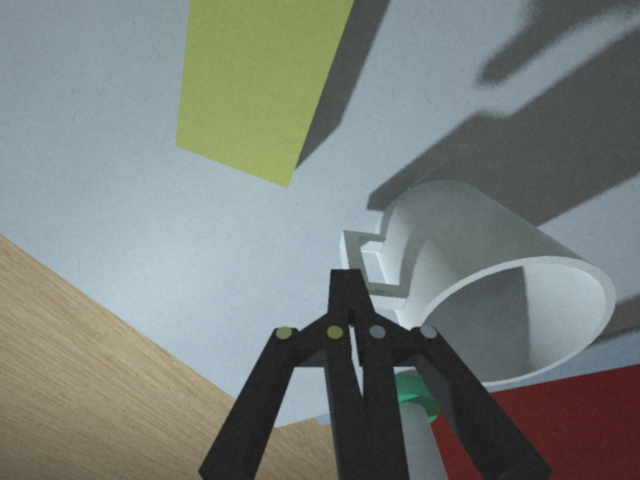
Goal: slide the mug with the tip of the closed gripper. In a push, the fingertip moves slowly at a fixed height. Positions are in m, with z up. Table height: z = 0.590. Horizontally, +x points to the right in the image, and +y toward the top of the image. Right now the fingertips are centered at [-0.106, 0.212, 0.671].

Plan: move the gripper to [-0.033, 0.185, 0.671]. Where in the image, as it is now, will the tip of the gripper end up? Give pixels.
[492, 320]

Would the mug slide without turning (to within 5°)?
Yes.

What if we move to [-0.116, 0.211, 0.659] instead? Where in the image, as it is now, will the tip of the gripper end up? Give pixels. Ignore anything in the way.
[321, 262]

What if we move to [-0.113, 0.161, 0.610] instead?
[325, 277]
